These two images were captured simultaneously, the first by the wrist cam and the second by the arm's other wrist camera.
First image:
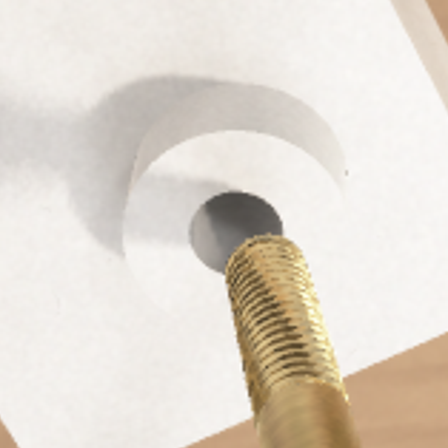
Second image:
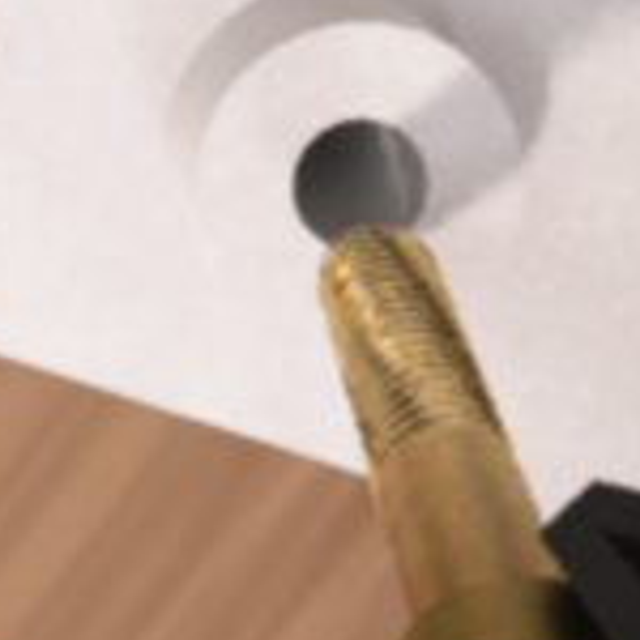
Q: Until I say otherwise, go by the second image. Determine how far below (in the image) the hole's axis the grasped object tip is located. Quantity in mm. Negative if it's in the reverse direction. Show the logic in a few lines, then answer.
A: Tip at x=377, y=278, hole at x=359, y=185
Gap along the axis ≈ 8.9 mm
Pushed straight in, it lands at x=340, y=230
Its miss has a component of 44.8 px down in the image
Scale that way ≈ 14.22 px/mm
Offset = 44.8 / 14.22 = 3.2 mm
Final answer: 3.2

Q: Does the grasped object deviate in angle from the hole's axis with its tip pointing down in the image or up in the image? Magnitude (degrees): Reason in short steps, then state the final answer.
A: Tip at x=377, y=278
30 mm back along its center line: x=478, y=568
If it were straight, that would be at x=550, y=506
The difference has a component of 65.6 px down in the image
At about 19.35 px/mm, that's 65.6 / 19.35 = 3.4 mm
Its tail end leans asin(3.4 / 30) = 7° that way, so its tip points up in the image
Final answer: 7° up

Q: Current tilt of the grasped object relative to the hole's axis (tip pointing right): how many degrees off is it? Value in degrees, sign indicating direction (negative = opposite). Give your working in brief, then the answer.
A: Tip at x=377, y=278
30 mm back along its center line: x=478, y=568
If it were straight, that would be at x=550, y=506
The difference has a component of 67.3 px left
At about 19.94 px/mm, that's 67.3 / 19.94 = 3.4 mm
Its tail end leans asin(3.4 / 30) = 7° that way, so its tip points right
Final answer: 7
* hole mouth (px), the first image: x=236, y=234
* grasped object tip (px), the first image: x=265, y=269
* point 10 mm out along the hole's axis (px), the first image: x=231, y=289
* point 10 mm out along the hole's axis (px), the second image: x=403, y=237
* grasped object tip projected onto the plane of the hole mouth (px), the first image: x=267, y=221
